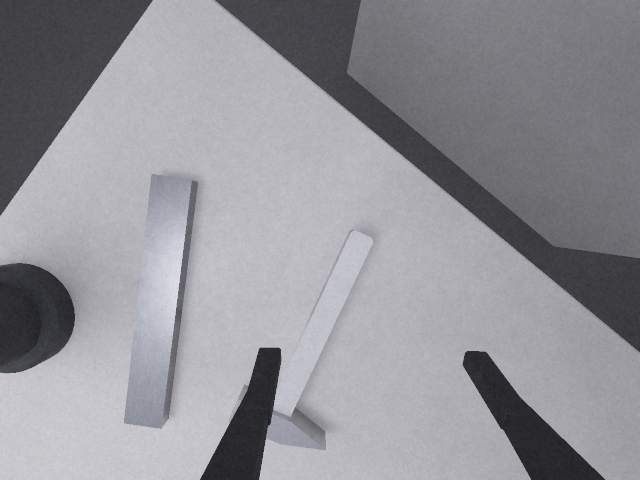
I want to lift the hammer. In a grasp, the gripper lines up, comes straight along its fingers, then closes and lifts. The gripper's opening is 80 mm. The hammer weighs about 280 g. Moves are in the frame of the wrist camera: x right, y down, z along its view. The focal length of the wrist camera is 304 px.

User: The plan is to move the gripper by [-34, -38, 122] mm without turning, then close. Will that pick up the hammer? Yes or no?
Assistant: No

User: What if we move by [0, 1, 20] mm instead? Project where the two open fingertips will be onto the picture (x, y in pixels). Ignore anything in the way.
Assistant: [286, 342] and [444, 345]

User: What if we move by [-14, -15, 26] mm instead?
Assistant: [260, 306] and [413, 309]

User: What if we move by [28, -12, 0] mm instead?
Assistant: [344, 327] and [526, 330]

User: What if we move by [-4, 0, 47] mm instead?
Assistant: [284, 325] and [418, 327]
